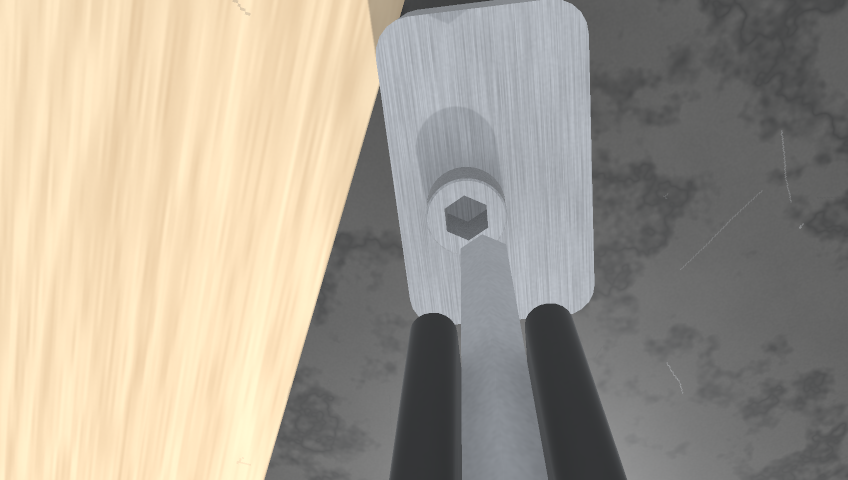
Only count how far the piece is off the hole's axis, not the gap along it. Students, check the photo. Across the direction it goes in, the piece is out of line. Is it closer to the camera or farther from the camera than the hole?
Farther
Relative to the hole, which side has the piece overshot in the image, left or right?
Right
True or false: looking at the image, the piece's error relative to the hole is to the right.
True
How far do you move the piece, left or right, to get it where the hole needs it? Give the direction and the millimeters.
3 mm left
